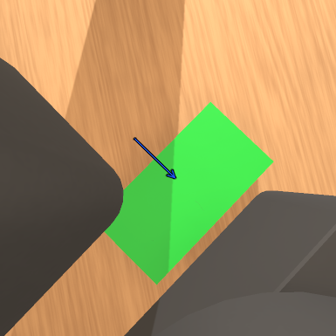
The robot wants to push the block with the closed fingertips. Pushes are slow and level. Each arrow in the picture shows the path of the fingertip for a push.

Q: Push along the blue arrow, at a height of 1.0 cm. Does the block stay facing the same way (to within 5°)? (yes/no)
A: yes
